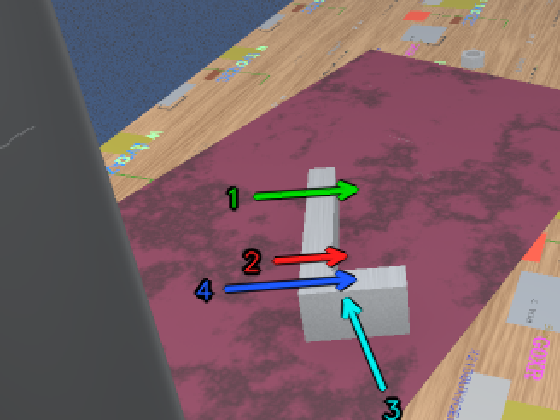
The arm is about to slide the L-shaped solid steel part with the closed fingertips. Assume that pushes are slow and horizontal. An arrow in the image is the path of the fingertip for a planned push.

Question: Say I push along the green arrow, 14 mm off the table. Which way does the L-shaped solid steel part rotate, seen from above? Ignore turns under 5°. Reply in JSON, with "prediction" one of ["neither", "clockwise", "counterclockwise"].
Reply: {"prediction": "clockwise"}

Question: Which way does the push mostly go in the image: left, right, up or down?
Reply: right

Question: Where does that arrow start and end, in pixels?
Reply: From (256, 196) to (354, 189)
